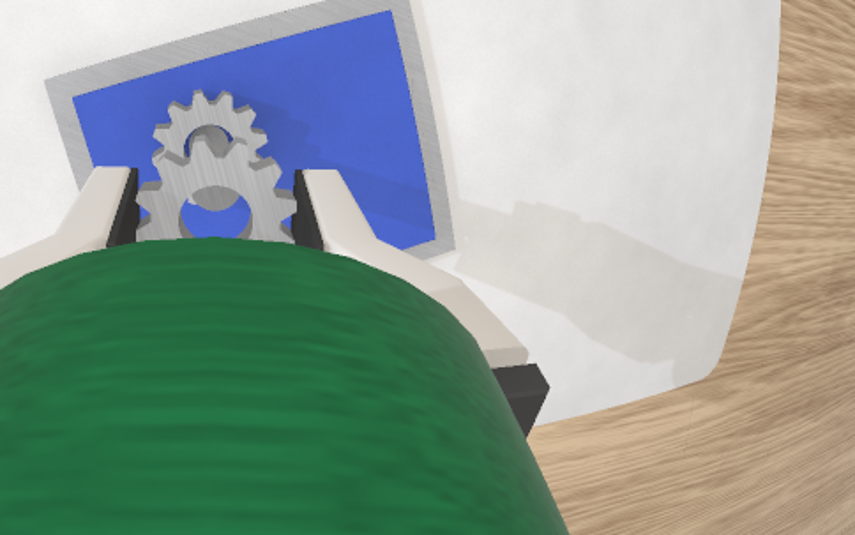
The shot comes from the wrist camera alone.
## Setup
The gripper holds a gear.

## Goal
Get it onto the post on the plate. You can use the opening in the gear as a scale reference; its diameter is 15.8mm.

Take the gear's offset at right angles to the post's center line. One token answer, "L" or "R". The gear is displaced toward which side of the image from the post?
L
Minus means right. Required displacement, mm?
-0.8 mm
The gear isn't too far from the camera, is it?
Yes, it is.
